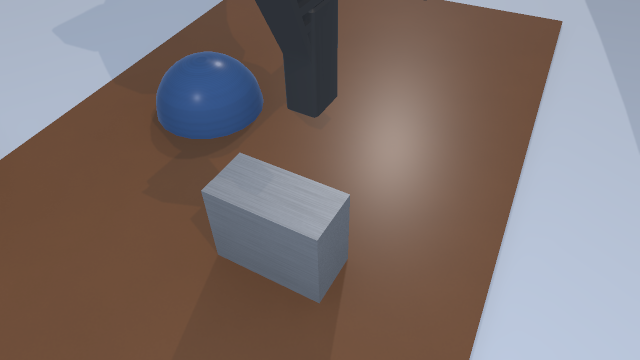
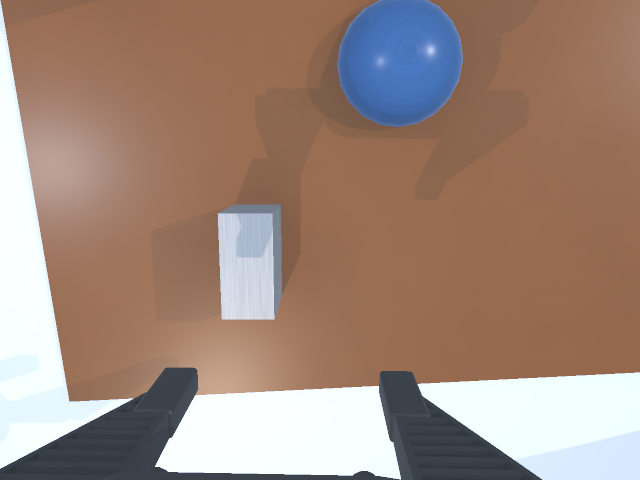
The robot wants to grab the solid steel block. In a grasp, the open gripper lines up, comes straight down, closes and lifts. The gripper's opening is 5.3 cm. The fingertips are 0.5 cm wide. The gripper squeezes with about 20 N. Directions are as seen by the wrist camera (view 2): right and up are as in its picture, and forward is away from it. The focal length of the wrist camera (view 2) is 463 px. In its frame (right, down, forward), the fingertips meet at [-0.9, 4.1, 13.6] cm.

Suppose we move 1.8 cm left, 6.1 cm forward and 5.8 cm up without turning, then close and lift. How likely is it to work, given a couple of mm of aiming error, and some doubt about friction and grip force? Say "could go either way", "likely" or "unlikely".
could go either way
